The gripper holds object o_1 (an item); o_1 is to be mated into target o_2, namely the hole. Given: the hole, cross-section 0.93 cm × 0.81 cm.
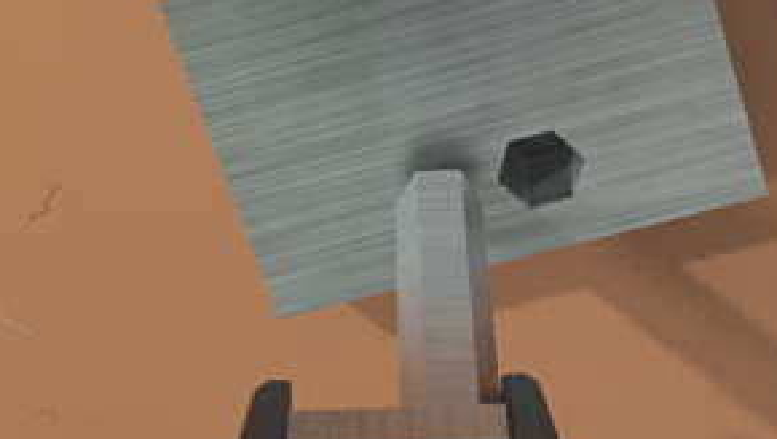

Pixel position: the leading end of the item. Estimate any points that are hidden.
[438, 199]
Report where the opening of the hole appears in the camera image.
[540, 169]
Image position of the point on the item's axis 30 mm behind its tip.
[449, 388]
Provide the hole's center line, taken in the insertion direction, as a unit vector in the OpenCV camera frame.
[0.01, -0.34, 0.94]
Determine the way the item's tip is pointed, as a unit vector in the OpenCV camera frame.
[-0.04, -0.40, 0.92]
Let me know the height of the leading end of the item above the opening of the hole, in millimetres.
3 mm
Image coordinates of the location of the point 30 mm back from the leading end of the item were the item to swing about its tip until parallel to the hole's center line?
[432, 372]
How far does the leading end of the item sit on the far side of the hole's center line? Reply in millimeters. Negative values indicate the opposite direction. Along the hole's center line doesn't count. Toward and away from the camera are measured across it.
+2
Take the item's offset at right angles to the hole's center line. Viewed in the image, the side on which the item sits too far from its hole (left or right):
Left
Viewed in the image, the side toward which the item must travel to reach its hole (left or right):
Right
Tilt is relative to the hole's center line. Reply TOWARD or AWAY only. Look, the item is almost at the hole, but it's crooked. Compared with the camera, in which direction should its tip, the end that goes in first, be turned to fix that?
AWAY
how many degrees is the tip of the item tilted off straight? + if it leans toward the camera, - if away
+3°
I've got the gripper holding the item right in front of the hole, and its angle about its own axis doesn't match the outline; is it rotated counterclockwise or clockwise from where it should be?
It's rotated 16° clockwise from where it should be.
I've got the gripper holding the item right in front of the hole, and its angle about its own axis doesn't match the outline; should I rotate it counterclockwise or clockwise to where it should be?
Rotate it 16° counterclockwise.
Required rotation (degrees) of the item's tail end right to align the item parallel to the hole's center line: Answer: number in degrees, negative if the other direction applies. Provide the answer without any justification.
-3
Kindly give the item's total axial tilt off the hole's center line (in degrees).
4°
